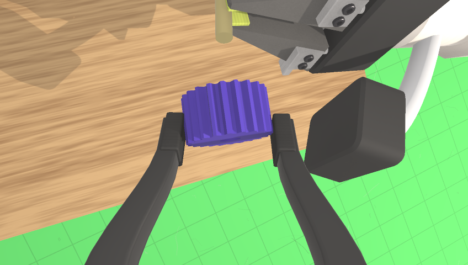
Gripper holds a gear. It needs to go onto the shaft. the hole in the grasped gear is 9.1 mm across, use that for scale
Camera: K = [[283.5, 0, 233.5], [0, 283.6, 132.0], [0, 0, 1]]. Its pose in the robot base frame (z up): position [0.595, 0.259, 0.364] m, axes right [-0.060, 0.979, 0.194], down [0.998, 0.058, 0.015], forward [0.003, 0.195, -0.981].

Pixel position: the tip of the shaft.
(224, 38)
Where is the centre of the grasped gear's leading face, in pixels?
(224, 94)
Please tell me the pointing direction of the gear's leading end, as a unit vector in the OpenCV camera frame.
[-0.14, -0.98, 0.15]
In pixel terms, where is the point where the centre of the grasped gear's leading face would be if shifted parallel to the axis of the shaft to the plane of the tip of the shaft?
(222, 34)
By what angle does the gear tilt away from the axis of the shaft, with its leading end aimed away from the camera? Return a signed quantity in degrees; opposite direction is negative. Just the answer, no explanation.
-11
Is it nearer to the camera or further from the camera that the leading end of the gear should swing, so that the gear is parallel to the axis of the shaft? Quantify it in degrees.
Further, 11°
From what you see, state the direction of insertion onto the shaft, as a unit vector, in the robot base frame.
[-0.94, -0.02, -0.35]
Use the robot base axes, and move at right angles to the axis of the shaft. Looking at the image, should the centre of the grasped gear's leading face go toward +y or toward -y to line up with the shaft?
+y
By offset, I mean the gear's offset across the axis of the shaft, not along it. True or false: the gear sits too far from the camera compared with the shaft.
False
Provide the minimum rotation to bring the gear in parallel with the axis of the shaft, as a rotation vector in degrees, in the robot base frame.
[3, -10, -8]
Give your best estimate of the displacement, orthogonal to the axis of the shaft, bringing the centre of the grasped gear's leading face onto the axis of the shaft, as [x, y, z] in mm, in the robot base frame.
[0.9, 1.1, -2.5]
